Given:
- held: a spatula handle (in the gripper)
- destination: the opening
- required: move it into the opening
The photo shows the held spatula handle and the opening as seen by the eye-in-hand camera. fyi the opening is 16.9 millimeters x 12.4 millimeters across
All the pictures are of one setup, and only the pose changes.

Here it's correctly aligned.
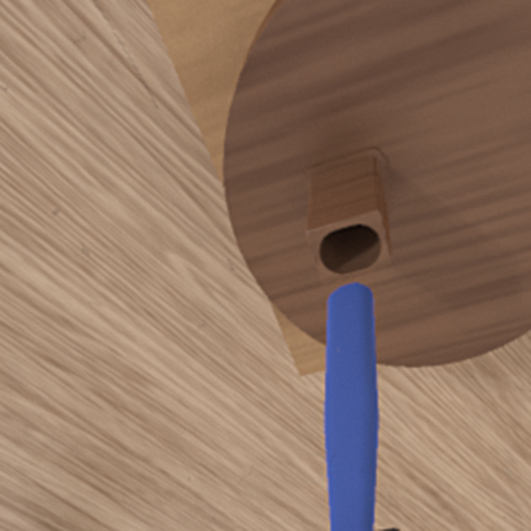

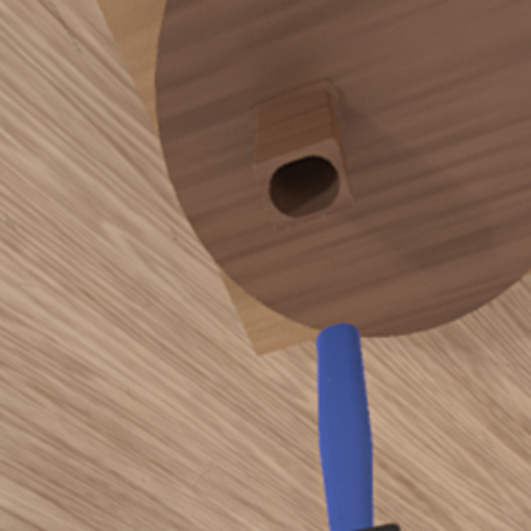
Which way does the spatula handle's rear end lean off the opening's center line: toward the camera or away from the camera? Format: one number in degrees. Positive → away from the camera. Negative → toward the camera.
-4.9
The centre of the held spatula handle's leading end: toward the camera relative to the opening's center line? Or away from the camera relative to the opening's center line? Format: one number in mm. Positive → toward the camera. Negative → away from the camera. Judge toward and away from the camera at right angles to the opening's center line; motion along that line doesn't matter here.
-31.8
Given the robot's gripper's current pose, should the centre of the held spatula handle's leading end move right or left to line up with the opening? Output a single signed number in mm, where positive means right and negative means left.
-4.9
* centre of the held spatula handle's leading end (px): [337, 331]
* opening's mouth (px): [304, 187]
